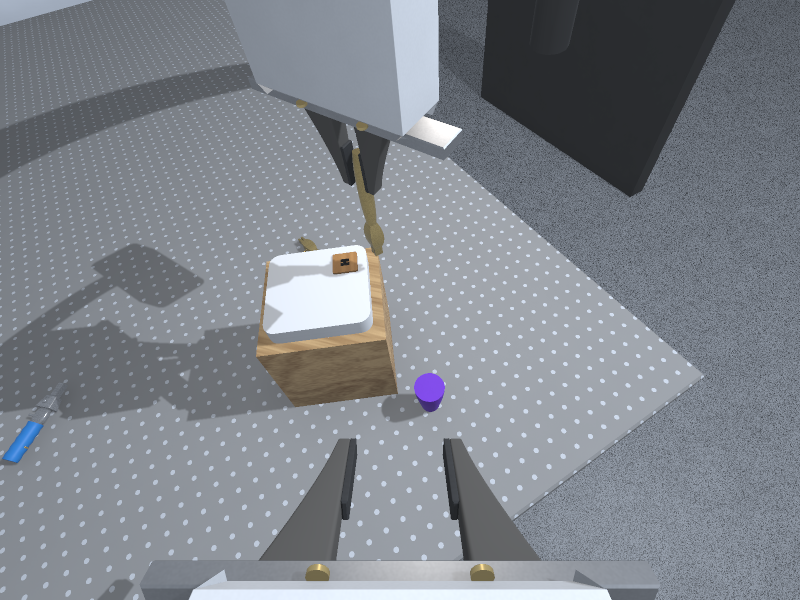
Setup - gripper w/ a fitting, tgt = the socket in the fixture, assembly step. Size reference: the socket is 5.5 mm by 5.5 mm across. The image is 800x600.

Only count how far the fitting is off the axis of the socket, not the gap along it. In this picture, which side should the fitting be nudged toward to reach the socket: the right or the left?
It should be nudged toward the left.
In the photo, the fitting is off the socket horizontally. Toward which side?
The right side
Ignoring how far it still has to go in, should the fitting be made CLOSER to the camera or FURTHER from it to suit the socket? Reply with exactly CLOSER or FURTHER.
FURTHER
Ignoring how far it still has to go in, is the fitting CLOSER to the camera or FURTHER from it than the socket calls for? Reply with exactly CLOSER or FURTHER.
CLOSER
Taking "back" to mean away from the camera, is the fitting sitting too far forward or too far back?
too far forward
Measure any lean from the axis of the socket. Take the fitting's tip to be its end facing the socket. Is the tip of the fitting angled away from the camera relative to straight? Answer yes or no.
no
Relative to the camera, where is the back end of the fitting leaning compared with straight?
Away from the camera
